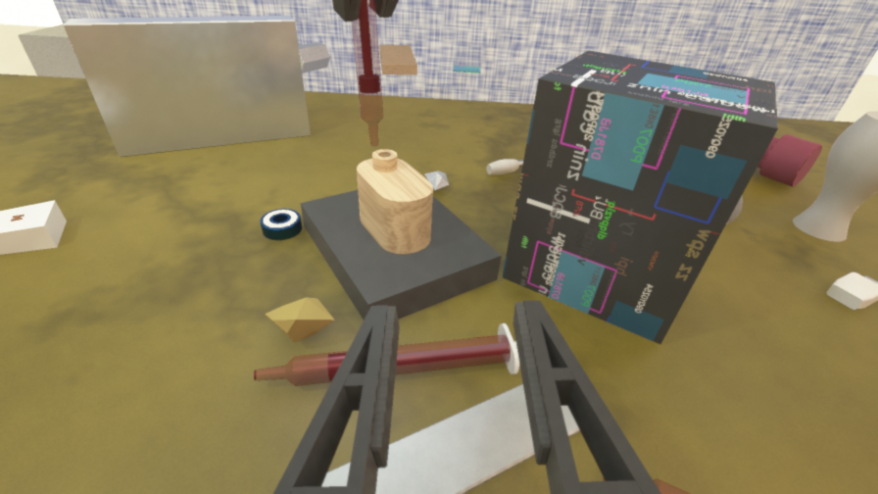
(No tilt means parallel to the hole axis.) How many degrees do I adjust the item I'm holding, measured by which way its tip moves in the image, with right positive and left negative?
-2°
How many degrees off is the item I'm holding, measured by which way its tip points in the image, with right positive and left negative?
2°
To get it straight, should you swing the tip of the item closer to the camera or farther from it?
farther
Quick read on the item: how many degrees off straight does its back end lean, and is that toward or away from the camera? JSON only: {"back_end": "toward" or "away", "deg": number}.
{"back_end": "away", "deg": 2}
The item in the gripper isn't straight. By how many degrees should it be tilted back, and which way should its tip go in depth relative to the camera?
2°, tip away from the camera
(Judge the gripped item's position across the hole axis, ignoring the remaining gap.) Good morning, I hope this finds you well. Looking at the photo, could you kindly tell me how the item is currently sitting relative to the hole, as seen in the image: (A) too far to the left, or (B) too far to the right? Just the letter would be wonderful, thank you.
A
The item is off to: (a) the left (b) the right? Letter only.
a
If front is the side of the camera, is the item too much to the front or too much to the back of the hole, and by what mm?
Too much to the back, 8 mm.
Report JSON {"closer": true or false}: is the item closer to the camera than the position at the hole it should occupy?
{"closer": false}
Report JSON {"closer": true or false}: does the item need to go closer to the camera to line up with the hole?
{"closer": true}
